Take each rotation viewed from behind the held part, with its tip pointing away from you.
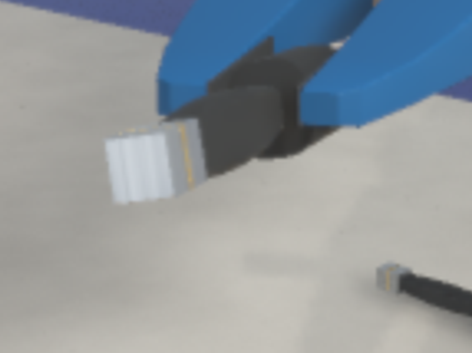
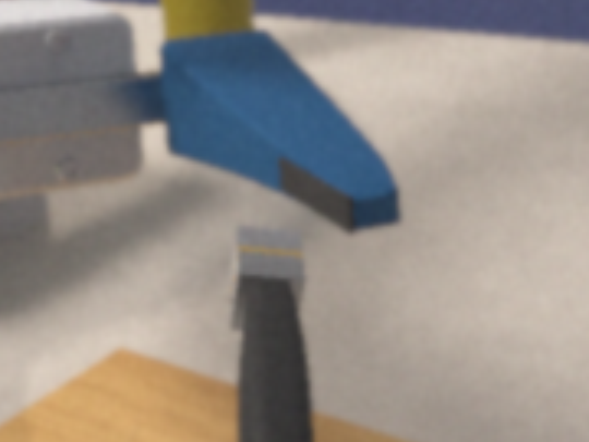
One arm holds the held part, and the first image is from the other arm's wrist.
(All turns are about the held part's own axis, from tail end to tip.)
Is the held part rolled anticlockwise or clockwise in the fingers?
Clockwise
